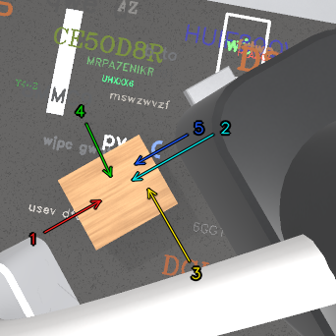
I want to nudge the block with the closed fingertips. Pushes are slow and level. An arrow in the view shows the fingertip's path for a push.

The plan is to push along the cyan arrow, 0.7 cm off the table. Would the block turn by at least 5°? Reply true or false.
false
